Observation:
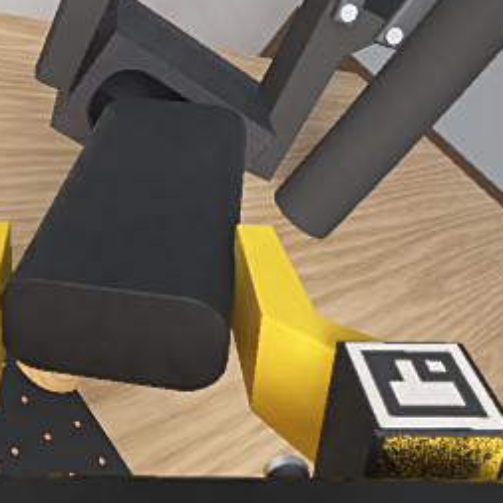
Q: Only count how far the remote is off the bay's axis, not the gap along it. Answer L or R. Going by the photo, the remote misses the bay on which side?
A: R

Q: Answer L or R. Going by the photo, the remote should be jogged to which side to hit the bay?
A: L

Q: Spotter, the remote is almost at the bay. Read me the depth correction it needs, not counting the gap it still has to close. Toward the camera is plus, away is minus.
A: -0.9 mm

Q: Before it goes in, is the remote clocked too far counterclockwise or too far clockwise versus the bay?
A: counterclockwise

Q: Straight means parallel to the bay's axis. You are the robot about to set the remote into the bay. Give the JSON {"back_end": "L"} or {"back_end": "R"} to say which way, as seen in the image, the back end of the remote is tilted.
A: {"back_end": "L"}

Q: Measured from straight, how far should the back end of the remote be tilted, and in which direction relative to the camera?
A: 4°, away from the camera

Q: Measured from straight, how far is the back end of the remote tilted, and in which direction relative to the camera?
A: 4°, toward the camera
